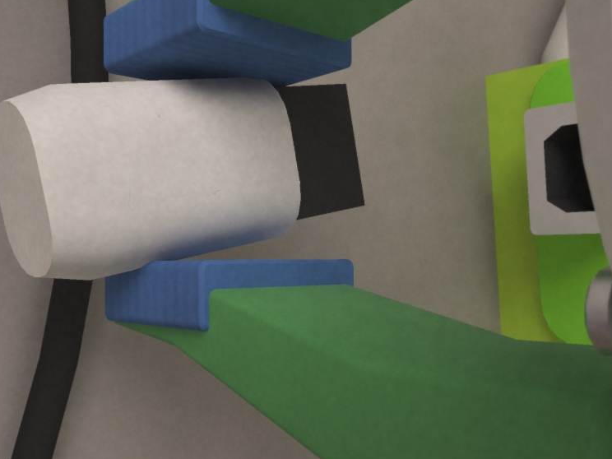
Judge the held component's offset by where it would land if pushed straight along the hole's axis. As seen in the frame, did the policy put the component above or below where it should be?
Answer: Above
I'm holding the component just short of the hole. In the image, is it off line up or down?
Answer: up
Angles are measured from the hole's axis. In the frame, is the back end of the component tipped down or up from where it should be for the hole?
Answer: down
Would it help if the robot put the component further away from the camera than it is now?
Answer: No
